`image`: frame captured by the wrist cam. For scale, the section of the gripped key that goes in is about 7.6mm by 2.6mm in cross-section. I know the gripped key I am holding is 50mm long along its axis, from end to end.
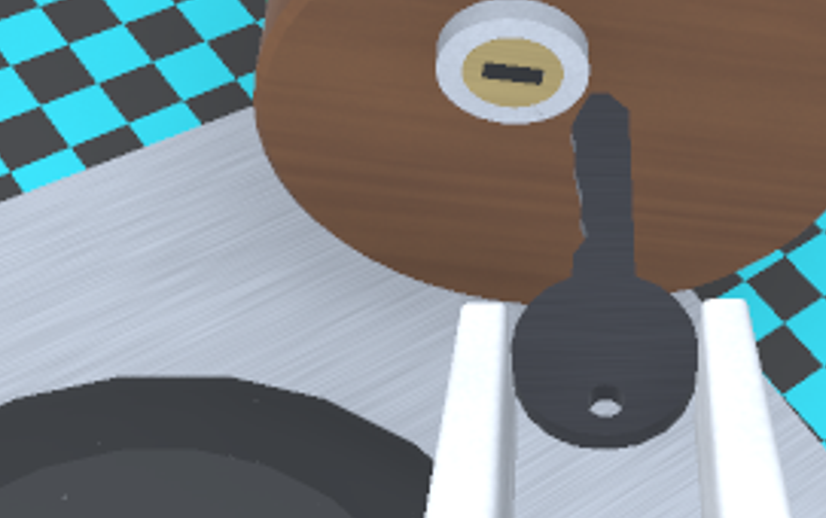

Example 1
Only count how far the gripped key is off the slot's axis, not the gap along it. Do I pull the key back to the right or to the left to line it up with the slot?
left

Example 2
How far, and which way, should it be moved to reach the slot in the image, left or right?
11.4 mm left

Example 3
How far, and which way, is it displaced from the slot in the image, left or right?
11.4 mm right

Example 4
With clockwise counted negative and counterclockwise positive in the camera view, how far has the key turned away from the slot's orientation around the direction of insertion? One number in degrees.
+12°

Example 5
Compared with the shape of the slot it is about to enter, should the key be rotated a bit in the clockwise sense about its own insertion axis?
Yes

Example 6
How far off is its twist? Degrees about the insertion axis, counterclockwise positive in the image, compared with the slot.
+12

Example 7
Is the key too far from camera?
No
